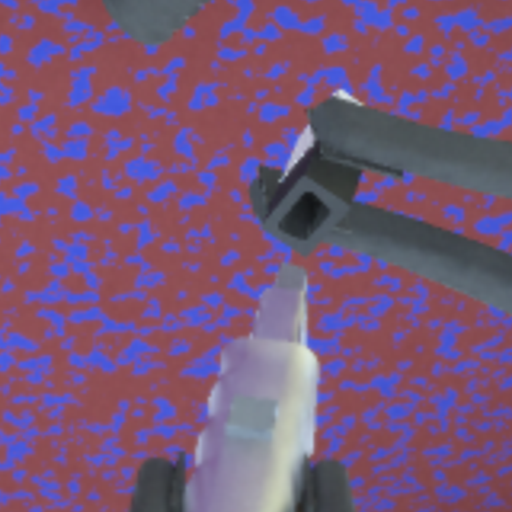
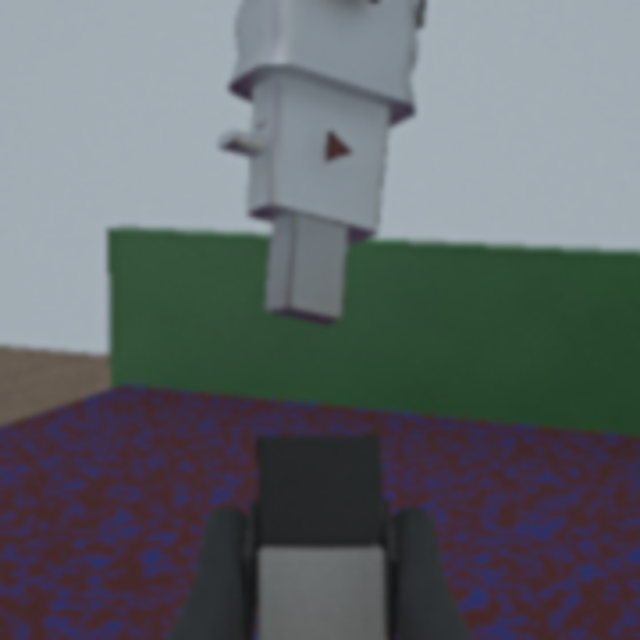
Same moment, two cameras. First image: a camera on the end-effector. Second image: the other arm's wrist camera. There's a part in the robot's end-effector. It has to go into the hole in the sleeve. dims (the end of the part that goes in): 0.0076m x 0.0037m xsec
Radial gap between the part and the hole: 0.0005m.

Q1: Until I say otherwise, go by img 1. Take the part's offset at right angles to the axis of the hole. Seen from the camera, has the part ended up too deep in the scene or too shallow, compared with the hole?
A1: Too deep
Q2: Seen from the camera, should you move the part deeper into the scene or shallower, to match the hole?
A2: Shallower
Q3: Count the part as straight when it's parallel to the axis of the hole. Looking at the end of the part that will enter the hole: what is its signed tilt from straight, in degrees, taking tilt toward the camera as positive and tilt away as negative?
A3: -4°
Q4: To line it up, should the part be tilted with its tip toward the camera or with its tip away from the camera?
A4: Tilt it 4° with its tip toward the camera.
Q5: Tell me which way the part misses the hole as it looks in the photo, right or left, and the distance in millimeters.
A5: Right, 1.7 millimeters
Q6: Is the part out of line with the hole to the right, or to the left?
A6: right
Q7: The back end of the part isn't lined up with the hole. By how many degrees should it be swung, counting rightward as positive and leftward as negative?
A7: -5°
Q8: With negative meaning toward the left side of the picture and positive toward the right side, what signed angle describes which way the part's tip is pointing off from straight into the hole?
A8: -5°
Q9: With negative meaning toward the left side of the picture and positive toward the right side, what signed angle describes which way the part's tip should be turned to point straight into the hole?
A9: +5°
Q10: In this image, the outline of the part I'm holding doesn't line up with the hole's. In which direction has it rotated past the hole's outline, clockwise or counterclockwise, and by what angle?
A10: Counterclockwise, 31°.
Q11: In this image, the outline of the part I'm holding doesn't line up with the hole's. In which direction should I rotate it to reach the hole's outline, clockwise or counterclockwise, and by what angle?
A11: Clockwise, 31°.
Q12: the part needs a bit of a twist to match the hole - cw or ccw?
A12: cw
